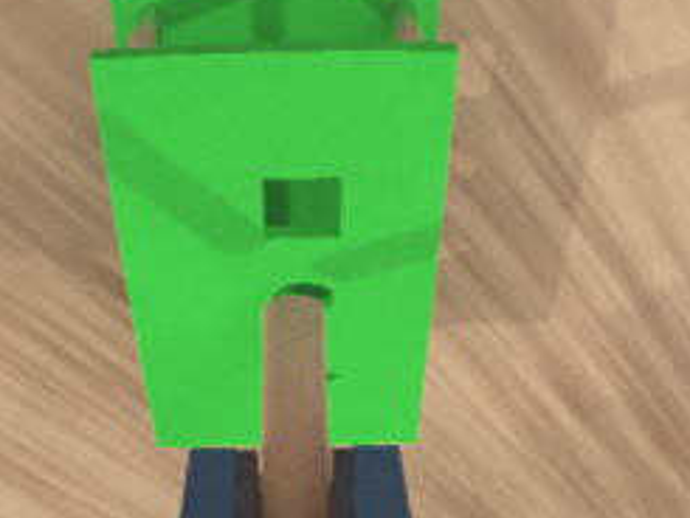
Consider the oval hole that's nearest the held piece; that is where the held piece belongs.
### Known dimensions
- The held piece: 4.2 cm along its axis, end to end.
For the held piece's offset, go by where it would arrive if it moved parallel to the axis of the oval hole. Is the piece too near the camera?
Yes

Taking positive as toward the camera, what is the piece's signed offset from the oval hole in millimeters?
+4 mm

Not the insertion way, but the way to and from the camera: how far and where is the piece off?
4 mm too close to the camera

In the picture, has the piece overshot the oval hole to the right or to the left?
It has overshot to the left.

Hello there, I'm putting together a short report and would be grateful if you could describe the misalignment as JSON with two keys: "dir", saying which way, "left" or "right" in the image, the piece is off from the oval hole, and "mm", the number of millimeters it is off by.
{"dir": "left", "mm": 1}

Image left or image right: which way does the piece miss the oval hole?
Image left
